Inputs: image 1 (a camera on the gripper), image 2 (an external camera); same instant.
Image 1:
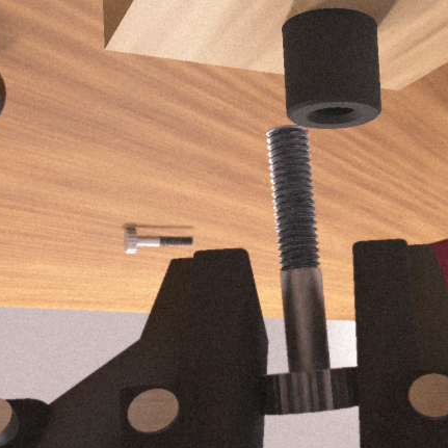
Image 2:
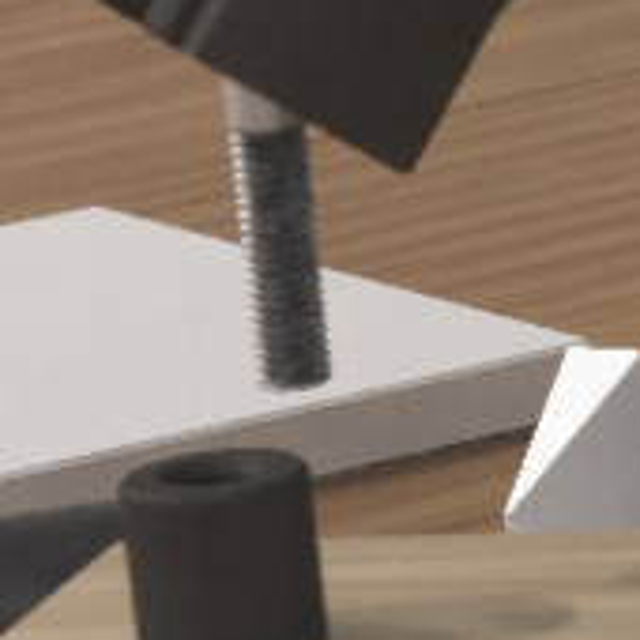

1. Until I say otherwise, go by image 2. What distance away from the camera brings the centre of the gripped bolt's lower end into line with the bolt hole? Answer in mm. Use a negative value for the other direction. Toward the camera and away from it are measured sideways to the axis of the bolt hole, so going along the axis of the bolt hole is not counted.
-6.5
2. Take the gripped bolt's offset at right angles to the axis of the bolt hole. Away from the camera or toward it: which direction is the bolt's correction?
Toward the camera.
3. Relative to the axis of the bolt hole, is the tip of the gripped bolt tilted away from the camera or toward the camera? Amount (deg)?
away, 2.3 degrees
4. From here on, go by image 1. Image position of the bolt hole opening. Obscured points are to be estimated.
[334, 116]
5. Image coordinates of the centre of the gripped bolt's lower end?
[287, 130]
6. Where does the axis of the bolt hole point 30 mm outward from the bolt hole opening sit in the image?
[347, 355]
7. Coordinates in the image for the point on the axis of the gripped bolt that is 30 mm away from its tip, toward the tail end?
[311, 387]
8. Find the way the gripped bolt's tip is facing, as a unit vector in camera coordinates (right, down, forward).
[-0.10, -0.99, 0.05]
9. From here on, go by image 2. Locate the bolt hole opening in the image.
[212, 471]
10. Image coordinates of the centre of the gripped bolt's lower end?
[295, 382]
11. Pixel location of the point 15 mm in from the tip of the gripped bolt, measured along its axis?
[270, 146]
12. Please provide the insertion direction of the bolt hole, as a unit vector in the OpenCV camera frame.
[0.11, 0.94, 0.32]
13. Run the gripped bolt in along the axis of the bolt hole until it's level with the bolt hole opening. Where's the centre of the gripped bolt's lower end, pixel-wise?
[301, 436]
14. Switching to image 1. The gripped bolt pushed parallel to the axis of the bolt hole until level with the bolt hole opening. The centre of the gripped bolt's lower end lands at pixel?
[286, 101]
